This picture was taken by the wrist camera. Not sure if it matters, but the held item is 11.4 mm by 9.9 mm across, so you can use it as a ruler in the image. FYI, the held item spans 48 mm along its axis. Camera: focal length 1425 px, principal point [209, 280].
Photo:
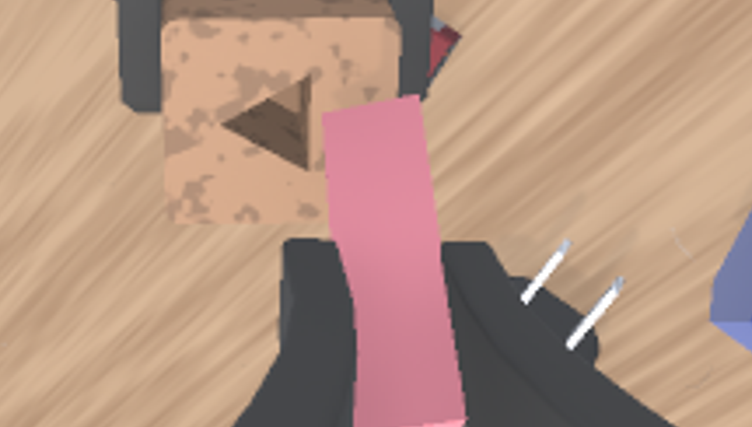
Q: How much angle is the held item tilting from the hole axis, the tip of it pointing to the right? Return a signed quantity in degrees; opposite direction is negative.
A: +6
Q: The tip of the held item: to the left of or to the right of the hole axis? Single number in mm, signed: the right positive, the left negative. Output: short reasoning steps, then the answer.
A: Tip at [375, 125], hole at [279, 124]
Gap along the axis ≈ 2.2 mm
Pushed straight in, it lands at [373, 118]
Its miss has a component of 92.2 px to the right
Scale that way ≈ 8.47 px/mm
Offset = 92.2 / 8.47 = 10.9 mm
So: +10.9
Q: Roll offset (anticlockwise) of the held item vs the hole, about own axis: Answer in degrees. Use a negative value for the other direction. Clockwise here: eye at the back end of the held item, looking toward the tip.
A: -16
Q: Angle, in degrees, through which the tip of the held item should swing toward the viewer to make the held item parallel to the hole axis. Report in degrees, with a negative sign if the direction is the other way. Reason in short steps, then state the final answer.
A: Tip at [375, 125]
30 mm back along its center line: [395, 311]
If it were straight, that would be at [409, 232]
The difference has a component of 80.7 px away from the viewer
At about 8.82 px/mm, that's 80.7 / 8.82 = 9.1 mm
Its back end leans asin(9.1 / 30) = 18° that way, so its tip points toward the viewer
So: -18
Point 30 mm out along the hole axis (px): [295, 230]
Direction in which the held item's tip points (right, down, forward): [0.01, -0.71, 0.70]
